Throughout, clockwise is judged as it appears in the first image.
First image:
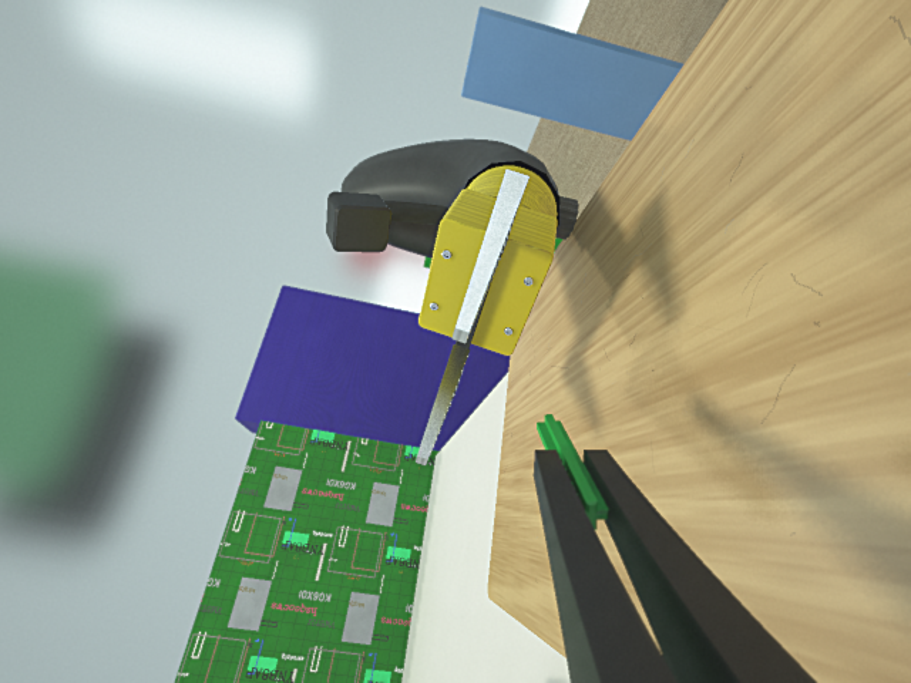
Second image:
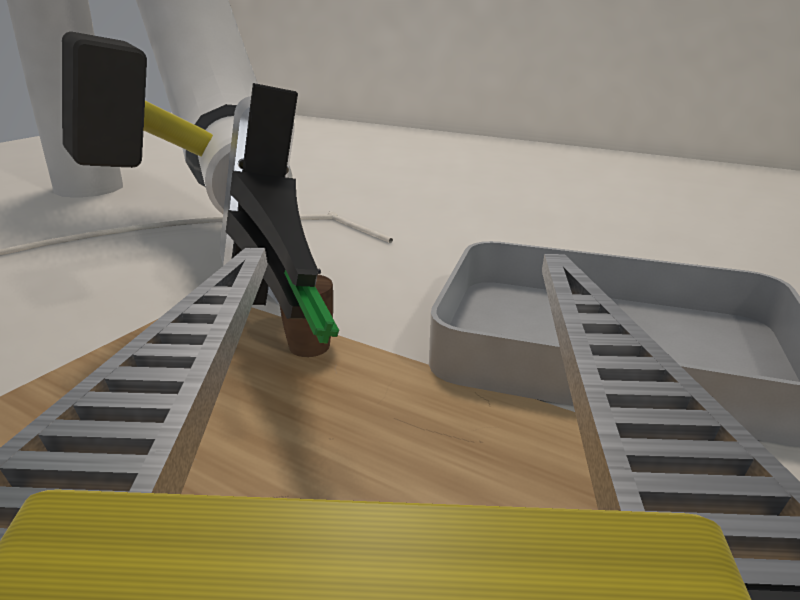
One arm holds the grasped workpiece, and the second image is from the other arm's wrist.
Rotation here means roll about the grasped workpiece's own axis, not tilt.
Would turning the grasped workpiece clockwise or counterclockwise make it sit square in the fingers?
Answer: clockwise
